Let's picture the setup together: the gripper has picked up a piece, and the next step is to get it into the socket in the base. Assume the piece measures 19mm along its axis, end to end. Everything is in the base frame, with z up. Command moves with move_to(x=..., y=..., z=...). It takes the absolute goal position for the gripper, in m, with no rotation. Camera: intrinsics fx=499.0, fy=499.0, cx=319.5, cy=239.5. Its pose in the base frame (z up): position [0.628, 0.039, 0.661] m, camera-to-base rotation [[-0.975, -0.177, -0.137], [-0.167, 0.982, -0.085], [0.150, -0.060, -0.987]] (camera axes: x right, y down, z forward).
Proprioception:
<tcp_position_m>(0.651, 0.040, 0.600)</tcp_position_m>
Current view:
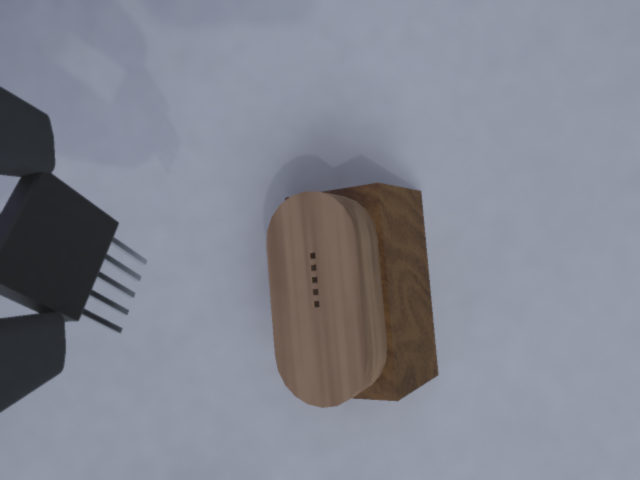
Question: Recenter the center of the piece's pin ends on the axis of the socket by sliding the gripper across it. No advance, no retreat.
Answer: move_to(x=0.647, y=0.040, z=0.603)
